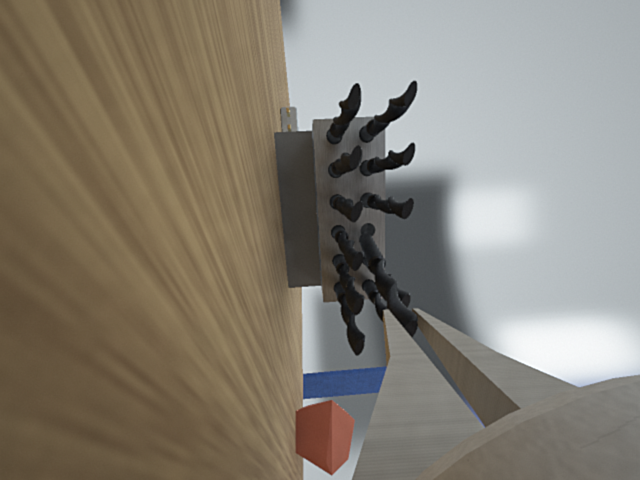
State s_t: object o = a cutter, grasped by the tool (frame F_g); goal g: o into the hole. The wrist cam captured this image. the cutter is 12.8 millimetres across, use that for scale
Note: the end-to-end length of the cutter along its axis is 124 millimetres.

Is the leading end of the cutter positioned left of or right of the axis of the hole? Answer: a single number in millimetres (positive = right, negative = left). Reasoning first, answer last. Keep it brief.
Leading end at (365, 239), hole at (368, 230)
Gap along the axis ≈ 14.3 mm
Pushed straight in, it lands at (362, 236)
Its miss has a component of 5.7 px left
Scale that way ≈ 0.99 px/mm
Offset = 5.7 / 0.99 = 5.8 mm
Answer: -5.8
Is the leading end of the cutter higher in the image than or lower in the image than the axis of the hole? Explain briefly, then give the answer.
Leading end at (365, 239), hole at (368, 230)
Gap along the axis ≈ 14.3 mm
Pushed straight in, it lands at (362, 236)
Its miss has a component of 5.8 px down in the image
Scale that way ≈ 0.98 px/mm
Offset = 5.8 / 0.98 = 5.9 mm
Answer: Lower
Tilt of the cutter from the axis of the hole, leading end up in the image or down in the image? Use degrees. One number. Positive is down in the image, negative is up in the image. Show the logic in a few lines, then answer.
Leading end at (365, 239)
50 mm back along its center line: (375, 261)
If it were straight, that would be at (381, 254)
The difference has a component of 7.1 px down in the image
At about 1.3 px/mm, that's 7.1 / 1.3 = 5.5 mm
Its rear end leans asin(5.5 / 50) = 6° that way, so its leading end points up in the image
Answer: -6
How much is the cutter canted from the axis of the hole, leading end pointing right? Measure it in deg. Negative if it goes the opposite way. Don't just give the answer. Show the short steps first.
Leading end at (365, 239)
50 mm back along its center line: (375, 261)
If it were straight, that would be at (381, 254)
The difference has a component of 5.4 px left
At about 1.34 px/mm, that's 5.4 / 1.34 = 4.0 mm
Its rear end leans asin(4.0 / 50) = 5° that way, so its leading end points right
Answer: 5
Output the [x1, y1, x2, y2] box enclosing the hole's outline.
[360, 222, 375, 237]
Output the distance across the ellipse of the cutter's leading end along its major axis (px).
11 px
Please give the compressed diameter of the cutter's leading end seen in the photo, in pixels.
10 px
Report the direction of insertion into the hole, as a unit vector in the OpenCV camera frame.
[-0.05, -0.22, 0.97]
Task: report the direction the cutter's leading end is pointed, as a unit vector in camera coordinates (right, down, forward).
[0.03, -0.33, 0.94]
